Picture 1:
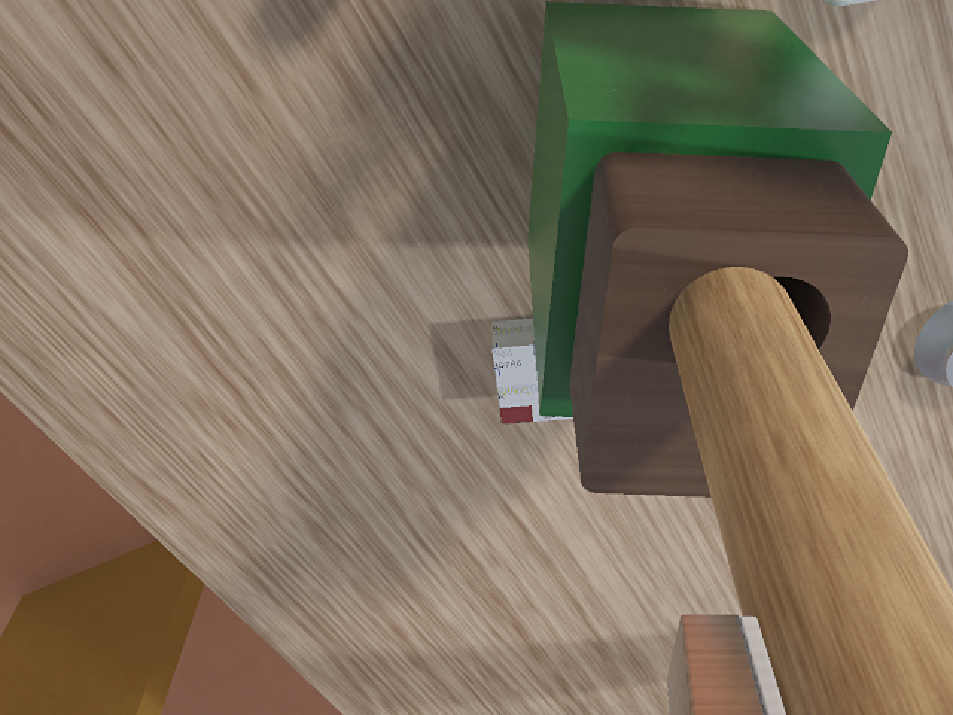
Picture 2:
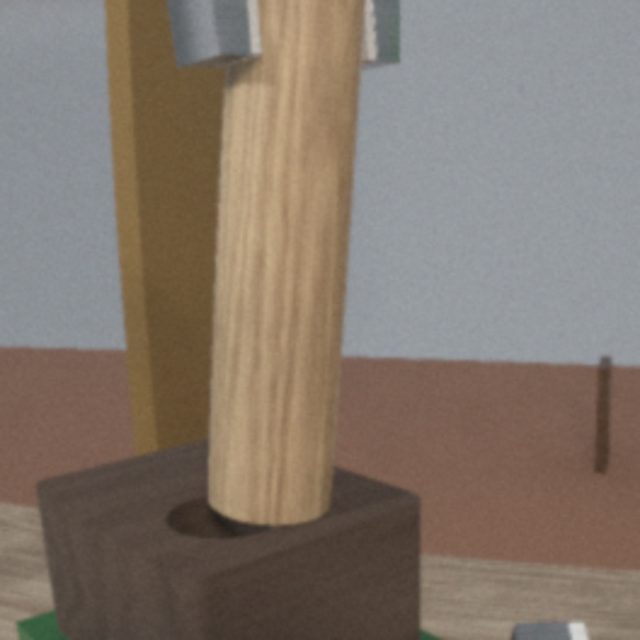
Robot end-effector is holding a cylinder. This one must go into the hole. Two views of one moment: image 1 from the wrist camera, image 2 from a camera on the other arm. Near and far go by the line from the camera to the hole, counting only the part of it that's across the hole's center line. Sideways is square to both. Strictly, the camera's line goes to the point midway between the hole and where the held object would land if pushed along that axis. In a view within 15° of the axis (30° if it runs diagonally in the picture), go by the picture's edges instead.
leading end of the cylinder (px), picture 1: (730, 322)
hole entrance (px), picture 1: (768, 328)
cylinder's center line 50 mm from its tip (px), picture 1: (774, 435)
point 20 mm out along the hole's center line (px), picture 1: (789, 375)
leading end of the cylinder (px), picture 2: (269, 499)
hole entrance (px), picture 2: (228, 514)
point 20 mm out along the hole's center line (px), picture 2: (222, 436)
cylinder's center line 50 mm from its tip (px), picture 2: (279, 301)
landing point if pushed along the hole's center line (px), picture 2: (269, 506)
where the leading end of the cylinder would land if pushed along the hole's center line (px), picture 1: (728, 318)
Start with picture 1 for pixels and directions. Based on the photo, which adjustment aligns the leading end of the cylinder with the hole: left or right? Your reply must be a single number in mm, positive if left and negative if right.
-7.9
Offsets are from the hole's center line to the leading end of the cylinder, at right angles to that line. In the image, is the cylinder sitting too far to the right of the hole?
No
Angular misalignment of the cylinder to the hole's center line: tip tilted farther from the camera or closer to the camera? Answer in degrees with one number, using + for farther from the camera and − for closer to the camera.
6.7
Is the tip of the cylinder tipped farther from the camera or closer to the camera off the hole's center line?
farther
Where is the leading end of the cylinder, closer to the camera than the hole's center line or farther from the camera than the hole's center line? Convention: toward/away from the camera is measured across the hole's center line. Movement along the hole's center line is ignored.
closer
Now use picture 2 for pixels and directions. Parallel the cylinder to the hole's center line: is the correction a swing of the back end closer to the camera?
no
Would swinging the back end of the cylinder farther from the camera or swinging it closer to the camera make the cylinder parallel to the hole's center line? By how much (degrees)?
farther, 3.1°
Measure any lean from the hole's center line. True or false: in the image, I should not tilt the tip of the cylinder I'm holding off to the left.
True
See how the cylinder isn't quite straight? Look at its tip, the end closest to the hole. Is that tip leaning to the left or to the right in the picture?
Left
